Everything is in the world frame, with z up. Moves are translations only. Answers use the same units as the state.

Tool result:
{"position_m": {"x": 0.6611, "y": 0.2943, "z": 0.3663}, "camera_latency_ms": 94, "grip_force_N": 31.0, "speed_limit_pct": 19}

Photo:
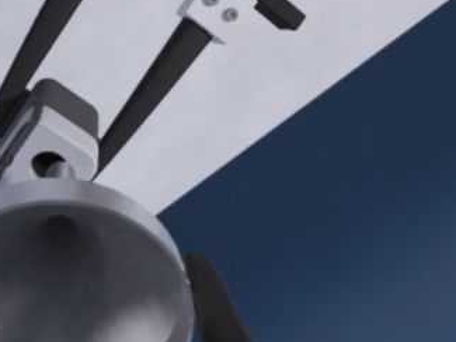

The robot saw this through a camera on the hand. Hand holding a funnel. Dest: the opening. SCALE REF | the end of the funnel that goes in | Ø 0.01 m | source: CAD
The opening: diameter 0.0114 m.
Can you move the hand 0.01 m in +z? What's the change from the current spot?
{"x": 0.0000, "y": 0.0000, "z": 0.0100}
